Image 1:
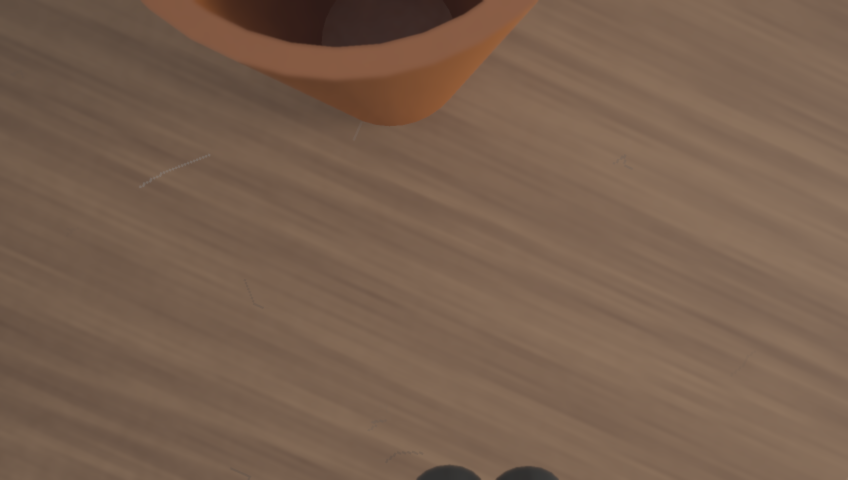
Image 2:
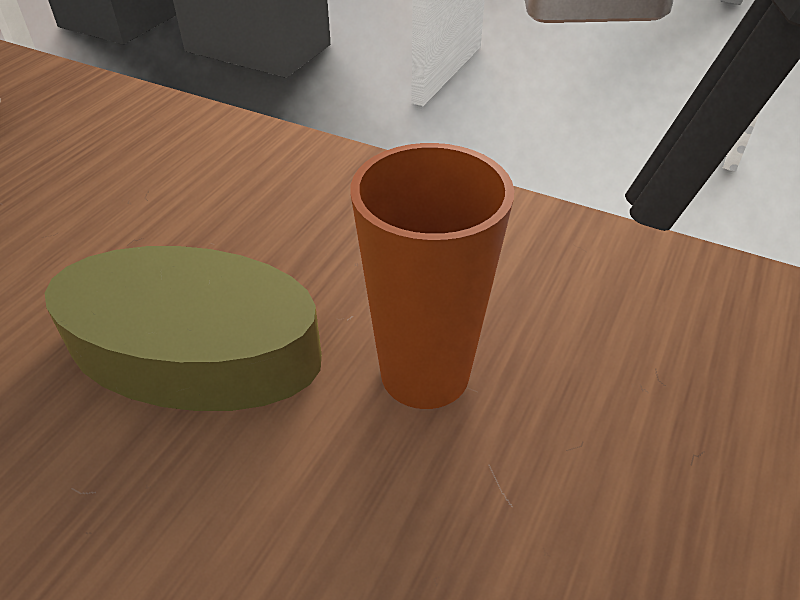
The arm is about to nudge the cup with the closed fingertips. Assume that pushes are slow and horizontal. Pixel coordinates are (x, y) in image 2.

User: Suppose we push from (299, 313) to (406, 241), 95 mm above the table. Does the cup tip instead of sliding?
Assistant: Yes
